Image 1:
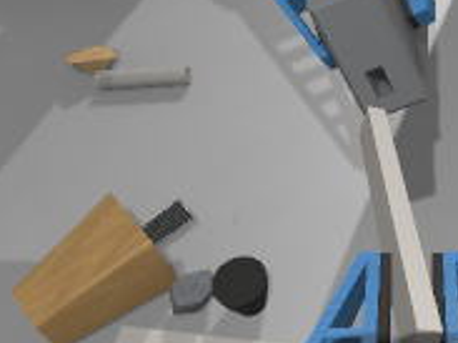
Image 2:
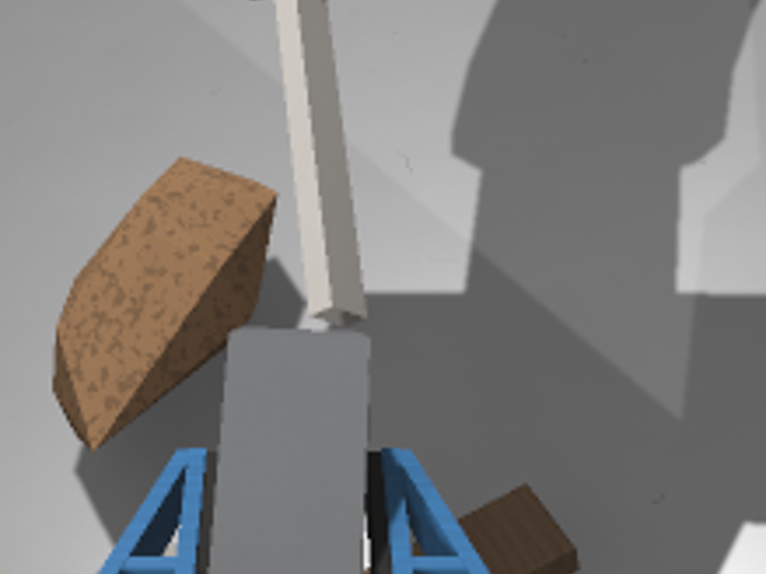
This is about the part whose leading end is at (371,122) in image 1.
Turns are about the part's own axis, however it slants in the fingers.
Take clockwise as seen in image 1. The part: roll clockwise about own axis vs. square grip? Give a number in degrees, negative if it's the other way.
+15
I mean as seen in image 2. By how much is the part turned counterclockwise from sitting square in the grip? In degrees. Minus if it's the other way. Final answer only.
+15
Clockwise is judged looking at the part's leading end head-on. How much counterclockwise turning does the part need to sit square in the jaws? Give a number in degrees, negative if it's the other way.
-15
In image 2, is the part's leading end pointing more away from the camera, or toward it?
Toward
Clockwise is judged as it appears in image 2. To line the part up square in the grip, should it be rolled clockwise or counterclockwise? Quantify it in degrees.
15 degrees clockwise
